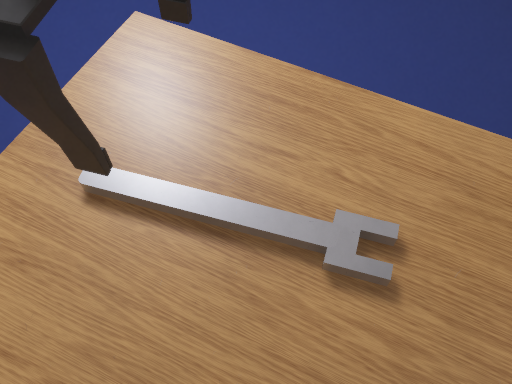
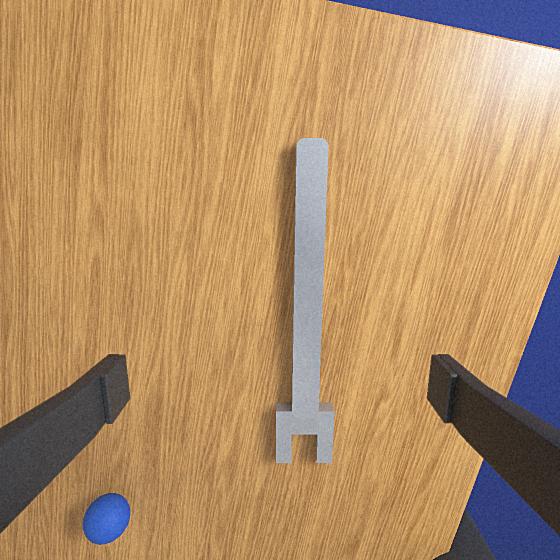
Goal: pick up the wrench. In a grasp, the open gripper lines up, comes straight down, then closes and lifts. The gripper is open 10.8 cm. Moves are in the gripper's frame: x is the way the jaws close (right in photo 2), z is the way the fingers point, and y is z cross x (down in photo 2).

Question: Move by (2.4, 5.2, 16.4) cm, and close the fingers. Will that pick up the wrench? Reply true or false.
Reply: true

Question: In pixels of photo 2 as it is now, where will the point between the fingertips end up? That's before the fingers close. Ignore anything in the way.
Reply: (307, 334)

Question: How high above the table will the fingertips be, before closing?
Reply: 0.9 cm
